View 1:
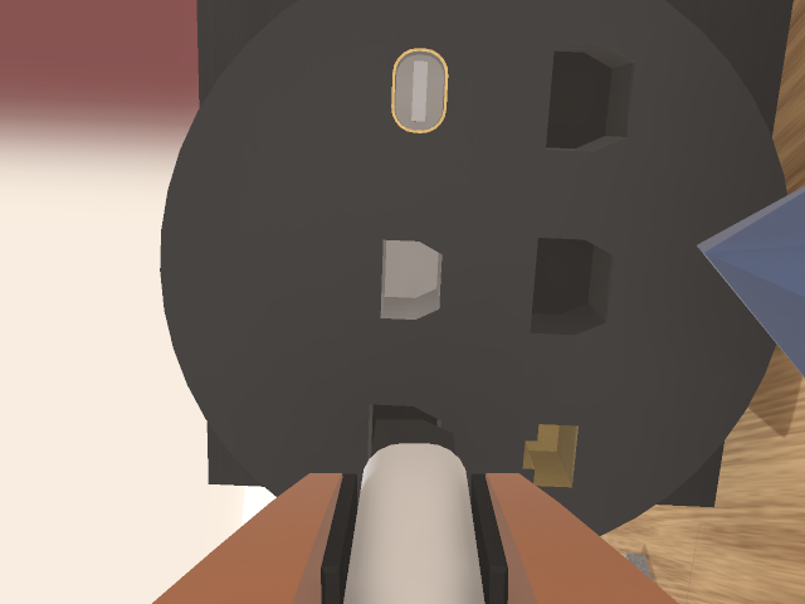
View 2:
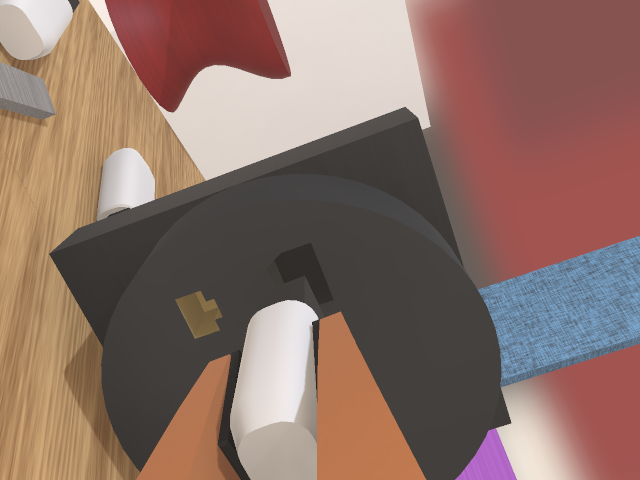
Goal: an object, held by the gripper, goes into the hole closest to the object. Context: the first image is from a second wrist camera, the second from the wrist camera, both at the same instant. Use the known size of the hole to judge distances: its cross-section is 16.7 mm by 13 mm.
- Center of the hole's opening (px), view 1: [403, 449]
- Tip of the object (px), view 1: [414, 464]
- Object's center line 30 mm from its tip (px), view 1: [414, 573]
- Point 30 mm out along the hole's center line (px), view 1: [400, 541]
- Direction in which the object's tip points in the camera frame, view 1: [0.02, -0.24, 0.97]
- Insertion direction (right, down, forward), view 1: [0.02, -0.24, 0.97]
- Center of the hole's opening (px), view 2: [298, 280]
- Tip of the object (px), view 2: [294, 313]
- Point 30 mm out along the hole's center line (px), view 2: [295, 341]
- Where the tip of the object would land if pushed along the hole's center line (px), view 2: [295, 292]
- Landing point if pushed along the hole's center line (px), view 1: [415, 435]

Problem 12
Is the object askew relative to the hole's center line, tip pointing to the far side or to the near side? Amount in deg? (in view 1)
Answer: 0.0 degrees

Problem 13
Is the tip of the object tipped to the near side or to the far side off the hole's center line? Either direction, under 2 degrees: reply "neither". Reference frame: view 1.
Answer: neither

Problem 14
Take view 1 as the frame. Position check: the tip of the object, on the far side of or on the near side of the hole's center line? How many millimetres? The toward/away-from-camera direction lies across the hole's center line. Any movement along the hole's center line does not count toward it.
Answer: Near side, 2.8 mm

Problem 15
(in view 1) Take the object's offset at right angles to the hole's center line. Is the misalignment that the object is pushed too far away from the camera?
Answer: No
